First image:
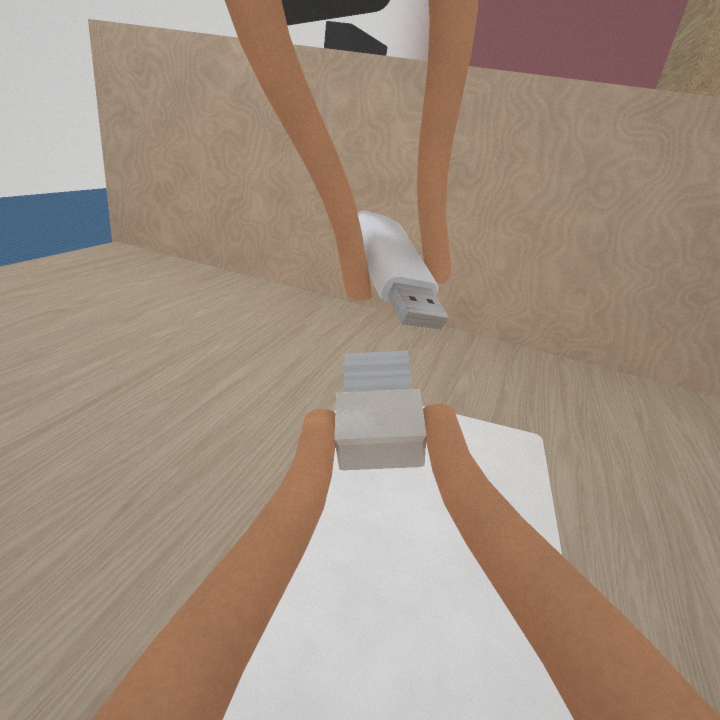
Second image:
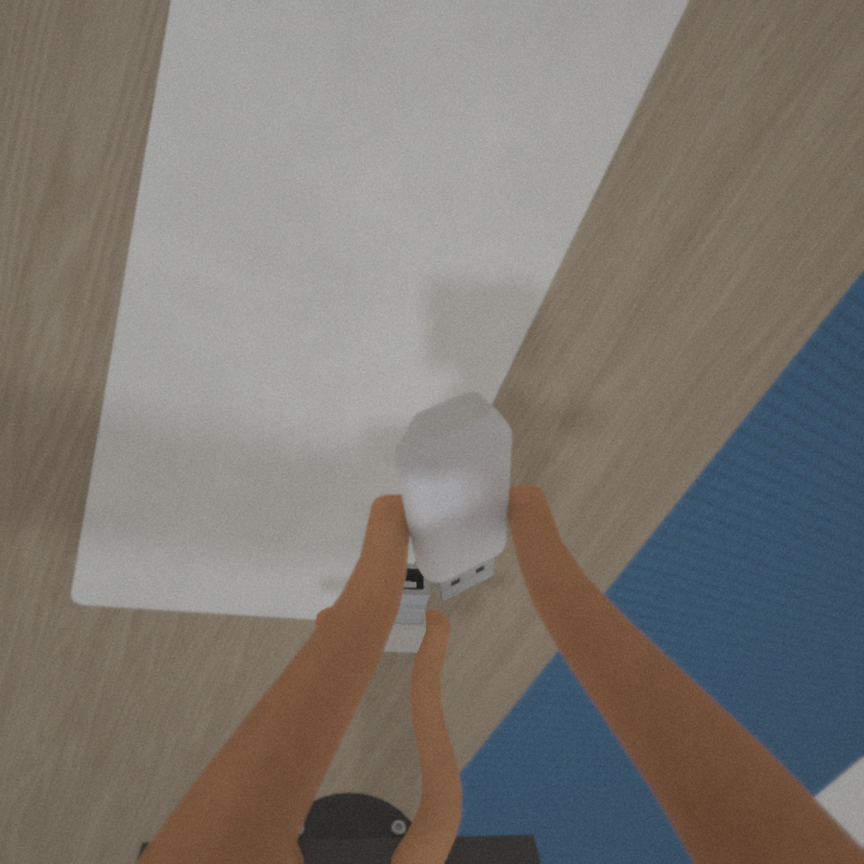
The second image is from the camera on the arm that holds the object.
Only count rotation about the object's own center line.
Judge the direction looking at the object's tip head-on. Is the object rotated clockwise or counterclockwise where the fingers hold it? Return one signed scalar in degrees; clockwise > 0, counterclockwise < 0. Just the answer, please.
24.8
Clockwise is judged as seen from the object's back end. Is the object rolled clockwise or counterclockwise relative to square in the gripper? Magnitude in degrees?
24.8° counterclockwise
